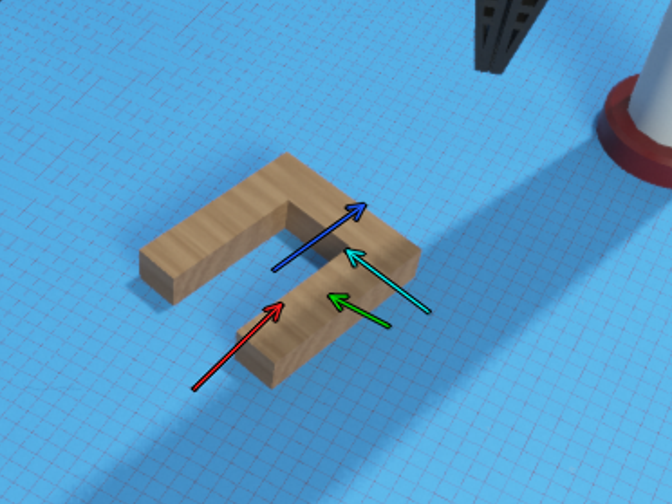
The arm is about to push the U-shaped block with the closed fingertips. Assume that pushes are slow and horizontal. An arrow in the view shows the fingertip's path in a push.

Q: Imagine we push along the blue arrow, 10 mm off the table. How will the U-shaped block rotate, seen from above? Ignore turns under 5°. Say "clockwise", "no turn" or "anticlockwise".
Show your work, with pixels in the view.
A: The push goes from (273, 270) to (363, 205).
In the view, it goes mostly right.
The center of mass is at (289, 256).
The push's line passes through the center of mass.
Pushing right, through the center of mass, slides it with almost no turn.
Answer: no turn
